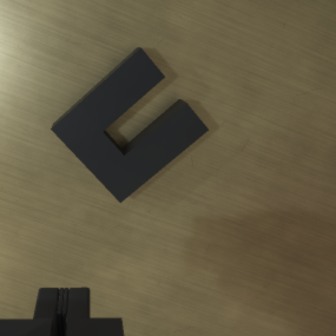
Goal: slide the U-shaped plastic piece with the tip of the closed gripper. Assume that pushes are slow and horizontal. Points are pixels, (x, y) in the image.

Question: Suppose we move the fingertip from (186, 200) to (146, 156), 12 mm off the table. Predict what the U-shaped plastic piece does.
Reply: It slides along with almost no turn.
